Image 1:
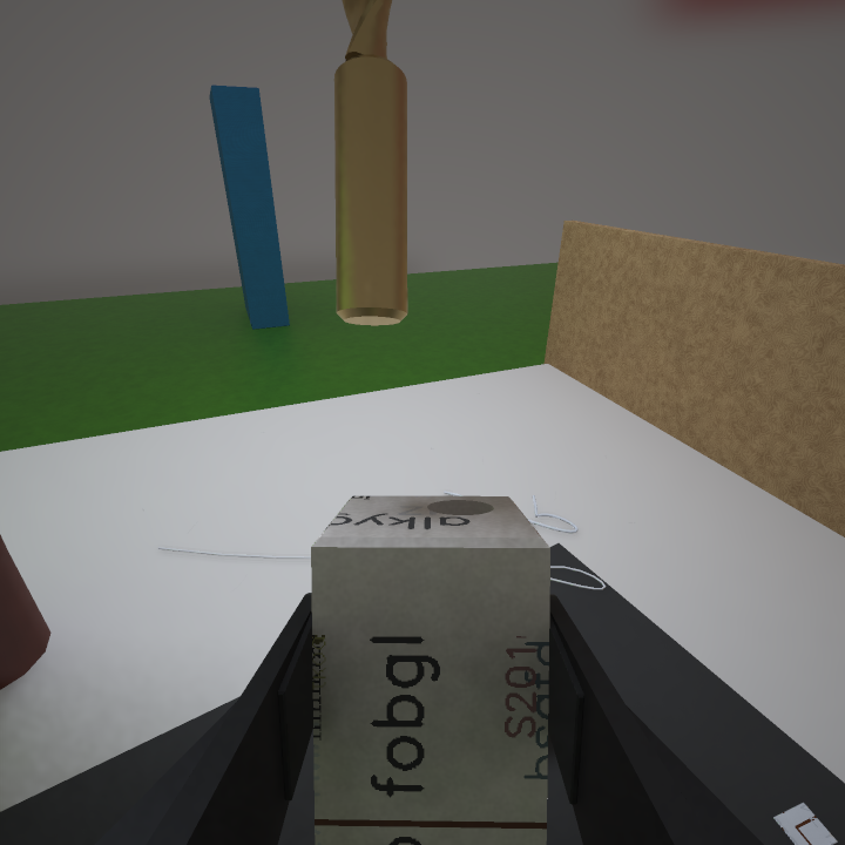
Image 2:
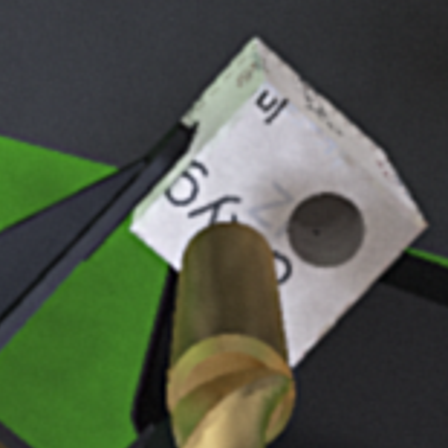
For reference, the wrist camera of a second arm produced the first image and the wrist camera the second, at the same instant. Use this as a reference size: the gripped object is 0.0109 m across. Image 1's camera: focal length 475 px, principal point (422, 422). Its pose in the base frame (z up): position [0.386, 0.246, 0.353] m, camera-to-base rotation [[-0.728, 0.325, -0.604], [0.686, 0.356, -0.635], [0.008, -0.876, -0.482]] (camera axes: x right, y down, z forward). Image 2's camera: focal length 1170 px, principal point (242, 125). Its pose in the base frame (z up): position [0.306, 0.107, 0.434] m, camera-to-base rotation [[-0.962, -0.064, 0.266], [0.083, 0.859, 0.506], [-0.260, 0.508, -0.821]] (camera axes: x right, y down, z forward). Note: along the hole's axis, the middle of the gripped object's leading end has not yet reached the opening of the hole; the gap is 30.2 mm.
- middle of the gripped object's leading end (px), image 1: (372, 321)
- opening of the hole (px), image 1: (460, 507)
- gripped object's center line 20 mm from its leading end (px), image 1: (371, 188)
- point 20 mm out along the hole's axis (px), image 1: (460, 388)
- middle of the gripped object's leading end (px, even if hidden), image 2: (227, 263)
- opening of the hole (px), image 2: (326, 230)
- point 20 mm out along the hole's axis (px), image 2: (340, 276)
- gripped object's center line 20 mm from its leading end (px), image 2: (229, 327)
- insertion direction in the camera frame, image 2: [-0.02, -0.20, 0.98]
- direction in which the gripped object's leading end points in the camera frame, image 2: [-0.02, -0.20, 0.98]
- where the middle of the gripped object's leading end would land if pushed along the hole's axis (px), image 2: (226, 195)
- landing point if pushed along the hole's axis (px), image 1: (373, 515)
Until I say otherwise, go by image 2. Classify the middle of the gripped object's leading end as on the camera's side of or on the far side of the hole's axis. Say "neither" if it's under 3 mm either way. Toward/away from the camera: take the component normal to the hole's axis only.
camera's side
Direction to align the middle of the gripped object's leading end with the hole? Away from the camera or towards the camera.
away
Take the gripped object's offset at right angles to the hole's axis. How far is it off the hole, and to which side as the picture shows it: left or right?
13 mm to the left
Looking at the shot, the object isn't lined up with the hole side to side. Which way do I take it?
Right
